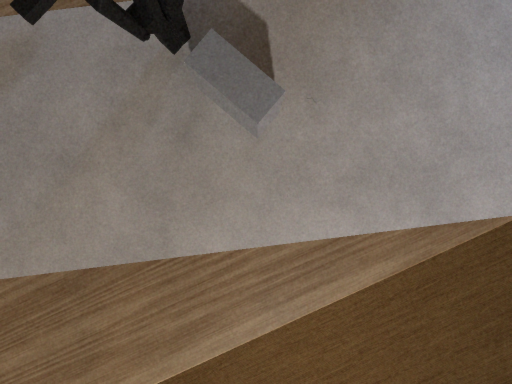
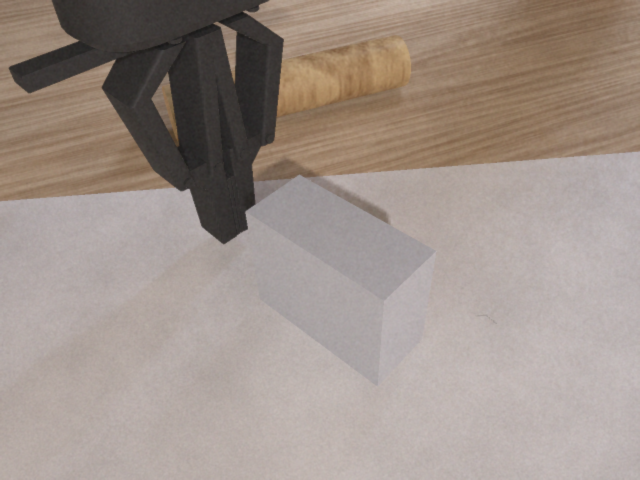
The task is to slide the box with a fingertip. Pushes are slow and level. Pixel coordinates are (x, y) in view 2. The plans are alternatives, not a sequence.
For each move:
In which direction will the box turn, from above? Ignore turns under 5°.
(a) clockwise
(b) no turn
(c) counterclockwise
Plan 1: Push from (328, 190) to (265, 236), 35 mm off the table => c
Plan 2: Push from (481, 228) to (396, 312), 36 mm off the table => a
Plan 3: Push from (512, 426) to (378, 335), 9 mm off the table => b
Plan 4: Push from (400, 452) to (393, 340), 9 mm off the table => c
